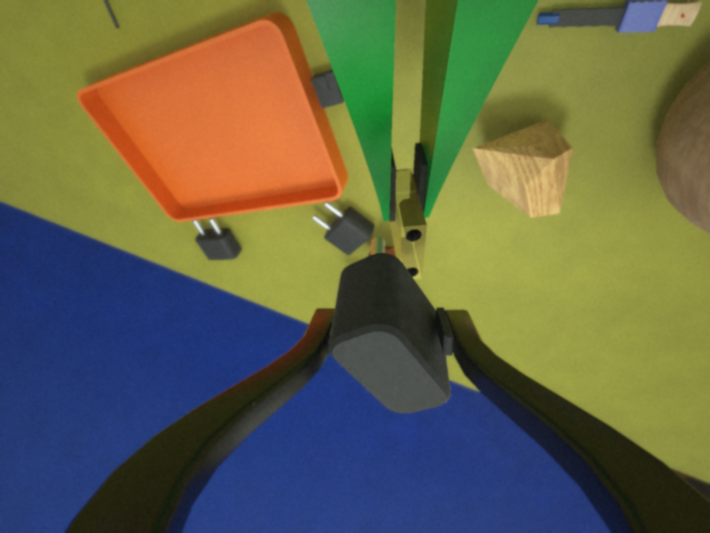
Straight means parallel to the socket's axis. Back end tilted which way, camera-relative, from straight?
Toward the camera.
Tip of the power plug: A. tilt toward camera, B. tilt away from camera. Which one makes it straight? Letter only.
A
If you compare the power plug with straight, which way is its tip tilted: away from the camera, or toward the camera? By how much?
Away from the camera, 8 degrees
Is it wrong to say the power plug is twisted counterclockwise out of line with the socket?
No
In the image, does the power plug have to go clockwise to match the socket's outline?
Yes.
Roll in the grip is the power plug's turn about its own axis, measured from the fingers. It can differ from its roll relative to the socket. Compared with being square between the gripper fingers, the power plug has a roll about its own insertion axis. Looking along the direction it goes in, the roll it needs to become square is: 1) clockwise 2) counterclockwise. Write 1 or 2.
1
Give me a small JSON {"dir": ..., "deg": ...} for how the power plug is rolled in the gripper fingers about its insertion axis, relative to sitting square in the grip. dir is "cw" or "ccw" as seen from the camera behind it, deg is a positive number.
{"dir": "ccw", "deg": 29}
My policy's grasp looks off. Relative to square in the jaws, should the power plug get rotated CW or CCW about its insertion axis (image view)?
CW
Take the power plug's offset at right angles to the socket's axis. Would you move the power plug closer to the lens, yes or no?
No
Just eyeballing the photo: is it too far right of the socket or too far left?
It's too far left.
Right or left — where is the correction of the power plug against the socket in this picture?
Right
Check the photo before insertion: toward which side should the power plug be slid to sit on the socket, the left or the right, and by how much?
The right, 7.1 mm
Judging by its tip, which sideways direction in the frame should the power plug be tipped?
Left
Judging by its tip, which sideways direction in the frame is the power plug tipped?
Right
